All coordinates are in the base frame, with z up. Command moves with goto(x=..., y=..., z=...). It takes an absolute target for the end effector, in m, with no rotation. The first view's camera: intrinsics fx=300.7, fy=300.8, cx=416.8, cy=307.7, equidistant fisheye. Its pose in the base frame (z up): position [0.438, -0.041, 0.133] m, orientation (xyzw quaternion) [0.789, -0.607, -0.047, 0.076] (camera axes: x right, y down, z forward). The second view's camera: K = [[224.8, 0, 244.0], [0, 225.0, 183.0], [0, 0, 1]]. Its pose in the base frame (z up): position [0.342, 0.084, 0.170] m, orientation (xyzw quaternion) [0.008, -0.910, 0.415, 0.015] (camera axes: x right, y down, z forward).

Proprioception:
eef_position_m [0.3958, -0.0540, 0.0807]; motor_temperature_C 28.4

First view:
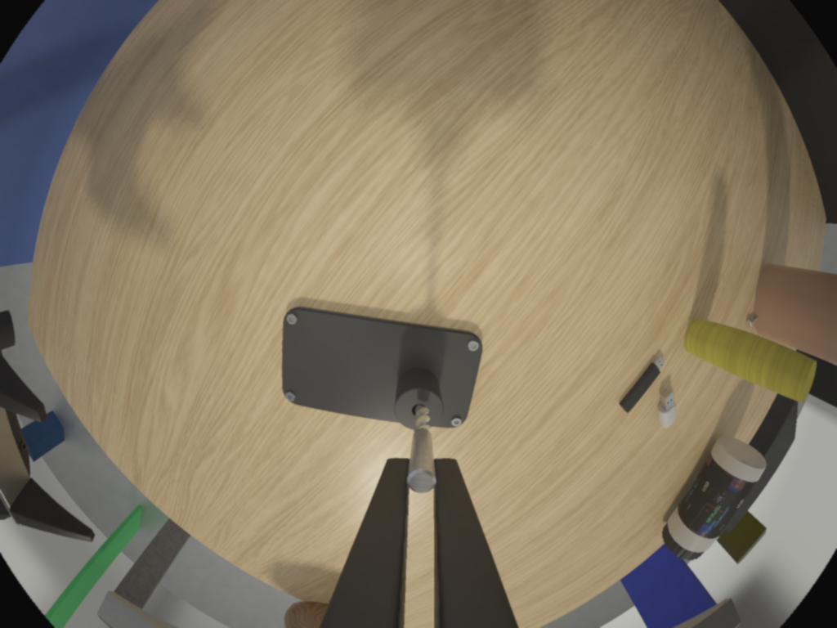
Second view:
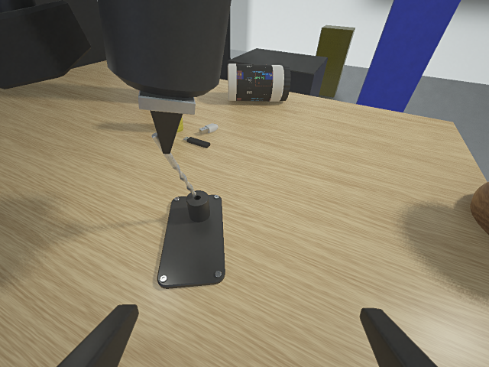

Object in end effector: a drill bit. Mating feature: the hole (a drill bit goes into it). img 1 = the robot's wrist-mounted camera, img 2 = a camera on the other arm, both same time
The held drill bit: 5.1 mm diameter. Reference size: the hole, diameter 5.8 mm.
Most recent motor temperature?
28.4 C
